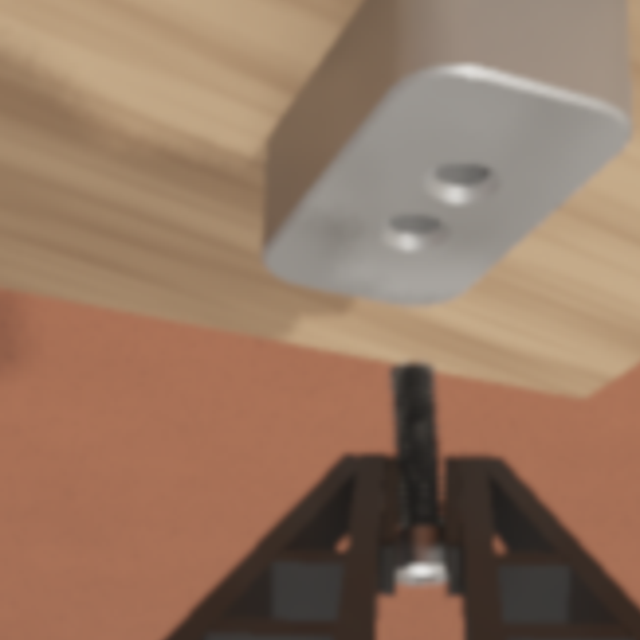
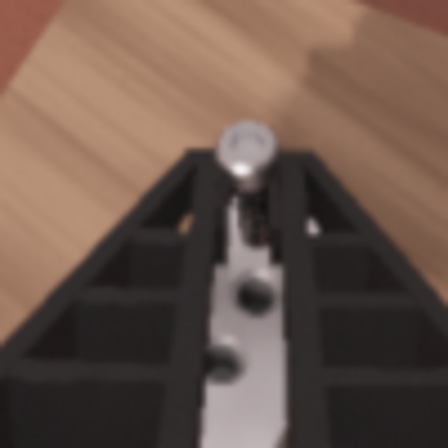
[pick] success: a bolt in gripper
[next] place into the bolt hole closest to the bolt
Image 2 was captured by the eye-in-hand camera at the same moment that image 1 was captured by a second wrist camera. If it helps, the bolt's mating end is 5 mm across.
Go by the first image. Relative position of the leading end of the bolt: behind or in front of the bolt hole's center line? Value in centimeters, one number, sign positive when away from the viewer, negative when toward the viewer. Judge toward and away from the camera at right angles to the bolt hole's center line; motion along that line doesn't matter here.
+0.29
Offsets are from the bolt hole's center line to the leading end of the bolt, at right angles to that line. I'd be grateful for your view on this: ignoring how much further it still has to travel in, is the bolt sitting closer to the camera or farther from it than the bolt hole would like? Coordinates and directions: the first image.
farther
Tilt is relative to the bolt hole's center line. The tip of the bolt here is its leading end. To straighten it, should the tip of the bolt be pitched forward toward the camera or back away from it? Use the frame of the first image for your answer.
The tip should be pitched back away from the camera.
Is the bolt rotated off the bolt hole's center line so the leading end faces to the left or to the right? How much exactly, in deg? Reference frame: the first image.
left, 4 deg
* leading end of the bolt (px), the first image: [411, 367]
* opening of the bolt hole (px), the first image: [413, 232]
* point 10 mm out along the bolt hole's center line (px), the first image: [412, 317]
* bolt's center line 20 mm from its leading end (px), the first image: [423, 554]
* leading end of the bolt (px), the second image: [258, 235]
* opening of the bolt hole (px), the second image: [256, 293]
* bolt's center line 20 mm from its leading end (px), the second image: [248, 155]
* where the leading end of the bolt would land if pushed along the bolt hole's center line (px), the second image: [256, 274]
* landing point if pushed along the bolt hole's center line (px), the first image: [413, 245]
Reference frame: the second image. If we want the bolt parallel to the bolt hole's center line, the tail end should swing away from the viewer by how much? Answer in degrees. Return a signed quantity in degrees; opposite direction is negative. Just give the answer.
-6
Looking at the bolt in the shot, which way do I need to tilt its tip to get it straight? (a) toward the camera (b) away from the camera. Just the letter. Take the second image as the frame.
b
